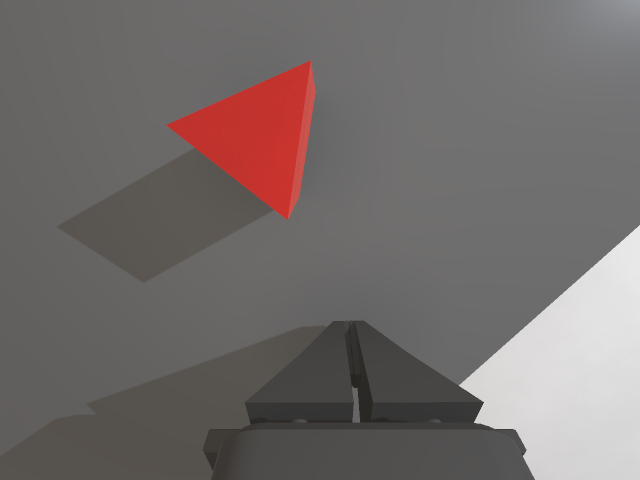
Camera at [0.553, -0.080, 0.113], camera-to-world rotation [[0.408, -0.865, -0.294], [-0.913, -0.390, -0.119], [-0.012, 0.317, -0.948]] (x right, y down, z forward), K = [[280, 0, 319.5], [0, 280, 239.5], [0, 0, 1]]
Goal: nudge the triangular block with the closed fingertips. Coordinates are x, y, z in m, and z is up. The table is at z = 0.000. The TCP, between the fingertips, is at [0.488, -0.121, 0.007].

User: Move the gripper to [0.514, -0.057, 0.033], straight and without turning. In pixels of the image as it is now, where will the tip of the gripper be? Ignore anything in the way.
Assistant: [200, 238]

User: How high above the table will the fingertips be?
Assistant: 0.033 m

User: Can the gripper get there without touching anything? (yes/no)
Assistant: yes

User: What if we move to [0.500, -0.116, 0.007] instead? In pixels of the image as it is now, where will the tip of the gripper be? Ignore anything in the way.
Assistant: [351, 300]
